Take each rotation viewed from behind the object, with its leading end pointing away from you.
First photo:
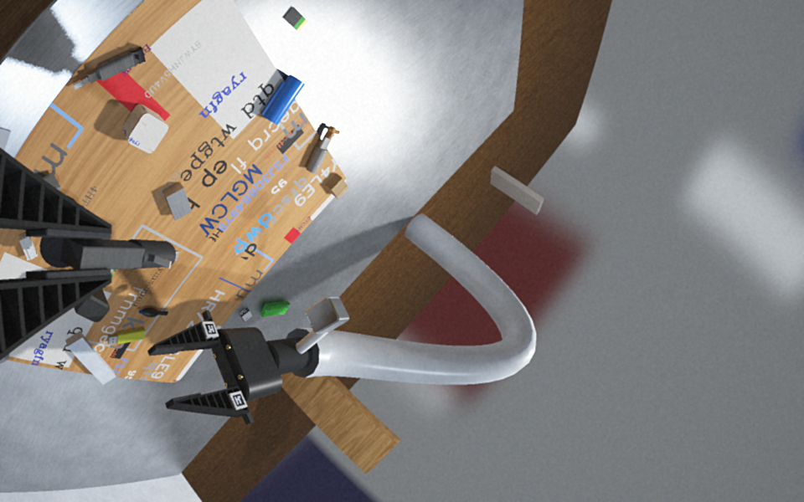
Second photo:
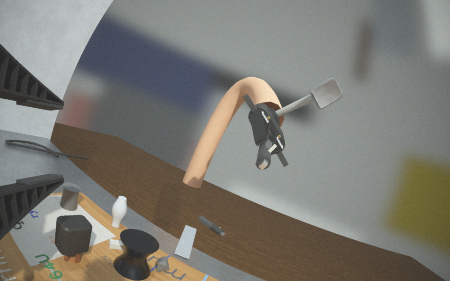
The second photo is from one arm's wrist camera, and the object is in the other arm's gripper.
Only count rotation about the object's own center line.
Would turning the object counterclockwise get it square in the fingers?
Yes

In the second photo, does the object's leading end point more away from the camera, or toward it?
Toward
